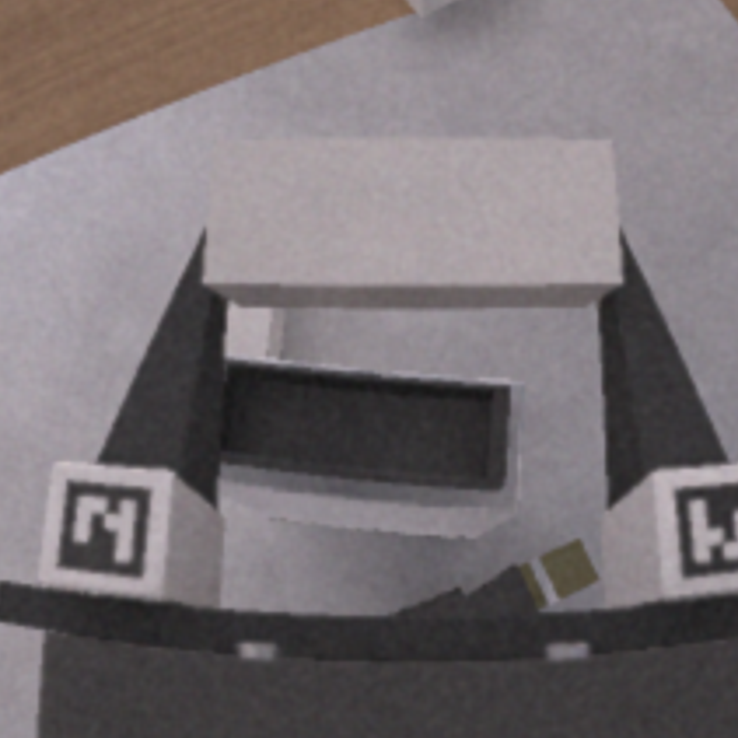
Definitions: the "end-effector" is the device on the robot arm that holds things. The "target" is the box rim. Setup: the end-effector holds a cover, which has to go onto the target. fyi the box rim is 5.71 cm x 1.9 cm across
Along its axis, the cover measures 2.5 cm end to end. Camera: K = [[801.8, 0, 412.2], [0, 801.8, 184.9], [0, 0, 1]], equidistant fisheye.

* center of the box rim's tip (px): (353, 422)
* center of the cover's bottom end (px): (412, 246)
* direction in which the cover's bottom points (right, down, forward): [0.00, 0.29, 0.96]

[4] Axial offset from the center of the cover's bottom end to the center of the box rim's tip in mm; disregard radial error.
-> Hard to tell when looking along the axis: roughly 5 to 21 mm. A side view would settle it.
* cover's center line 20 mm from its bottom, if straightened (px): (413, 193)
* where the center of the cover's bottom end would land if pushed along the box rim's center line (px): (412, 285)
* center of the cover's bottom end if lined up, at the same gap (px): (345, 400)

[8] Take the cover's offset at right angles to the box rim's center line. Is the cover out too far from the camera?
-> Yes

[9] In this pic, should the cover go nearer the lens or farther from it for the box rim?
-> Nearer

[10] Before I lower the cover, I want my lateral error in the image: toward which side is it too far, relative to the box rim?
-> The right.

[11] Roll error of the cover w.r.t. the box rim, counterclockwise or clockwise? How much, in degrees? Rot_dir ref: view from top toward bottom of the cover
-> counterclockwise, 5 degrees

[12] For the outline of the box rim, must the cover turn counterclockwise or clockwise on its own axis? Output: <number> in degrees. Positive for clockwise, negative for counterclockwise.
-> 5

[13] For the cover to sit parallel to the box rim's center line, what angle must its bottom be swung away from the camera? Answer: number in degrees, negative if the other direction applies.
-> -11

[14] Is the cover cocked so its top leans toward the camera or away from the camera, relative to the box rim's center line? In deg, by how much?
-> toward, 11 degrees
